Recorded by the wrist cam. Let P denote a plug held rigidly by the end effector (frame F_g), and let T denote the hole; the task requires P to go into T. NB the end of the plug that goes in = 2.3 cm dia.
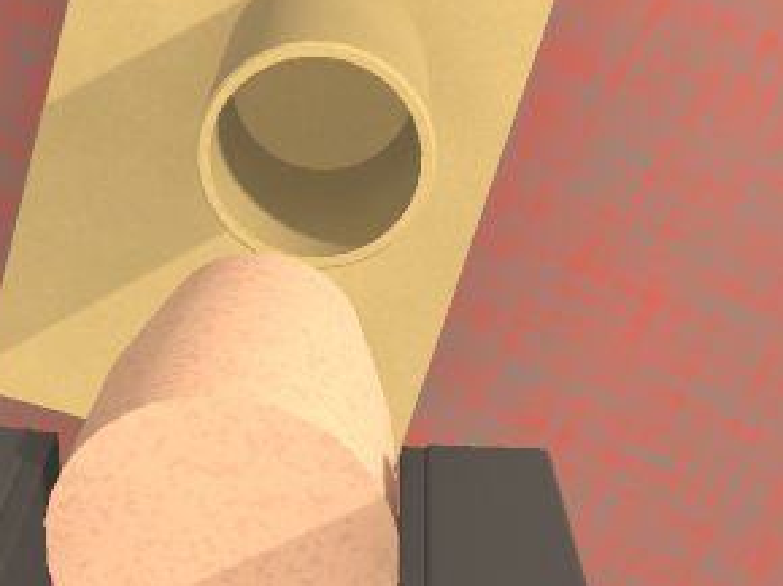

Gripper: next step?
Swing the plug's tail end 2.5° toward the camera, pivoting on its leading end. Move the plug 3 mm right and 2 mm toward the camera. Then guide it straight in.
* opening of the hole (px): (314, 158)
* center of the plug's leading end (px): (260, 345)
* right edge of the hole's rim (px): (420, 172)
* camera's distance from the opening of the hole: 17.6 cm
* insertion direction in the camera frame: [0.08, -0.32, 0.94]
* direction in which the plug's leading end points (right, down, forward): [0.10, -0.35, 0.93]
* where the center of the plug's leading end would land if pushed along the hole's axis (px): (287, 175)
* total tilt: 2.7°
